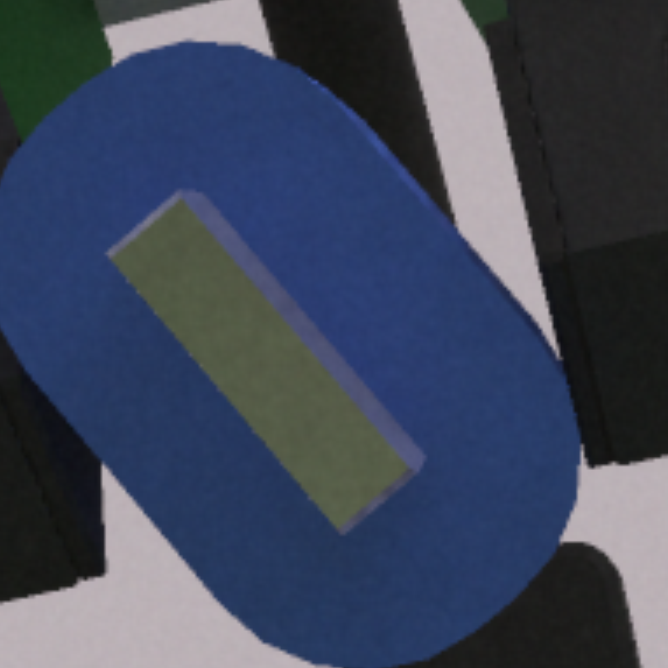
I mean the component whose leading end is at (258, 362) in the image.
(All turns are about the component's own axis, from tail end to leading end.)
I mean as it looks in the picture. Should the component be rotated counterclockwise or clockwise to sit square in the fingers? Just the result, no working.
Clockwise
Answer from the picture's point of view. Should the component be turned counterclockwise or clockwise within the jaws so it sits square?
Clockwise
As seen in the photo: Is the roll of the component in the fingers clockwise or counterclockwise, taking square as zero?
Counterclockwise
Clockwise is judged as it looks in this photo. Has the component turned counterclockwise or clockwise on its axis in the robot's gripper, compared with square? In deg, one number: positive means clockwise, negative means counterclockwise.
-27.3
